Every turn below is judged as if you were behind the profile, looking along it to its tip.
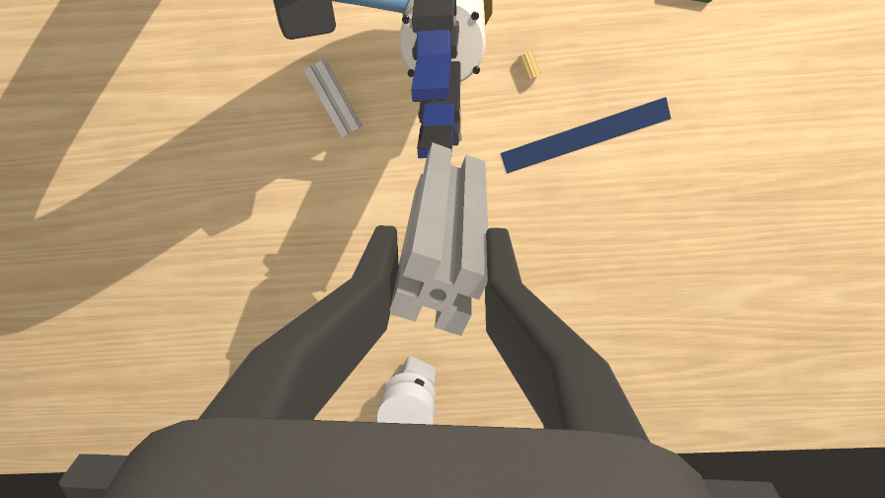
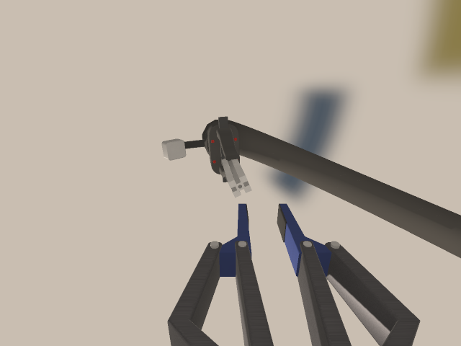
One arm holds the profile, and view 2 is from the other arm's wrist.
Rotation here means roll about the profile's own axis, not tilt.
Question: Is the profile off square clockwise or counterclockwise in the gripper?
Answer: clockwise
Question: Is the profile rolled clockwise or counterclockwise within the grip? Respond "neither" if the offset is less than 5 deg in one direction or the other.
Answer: clockwise
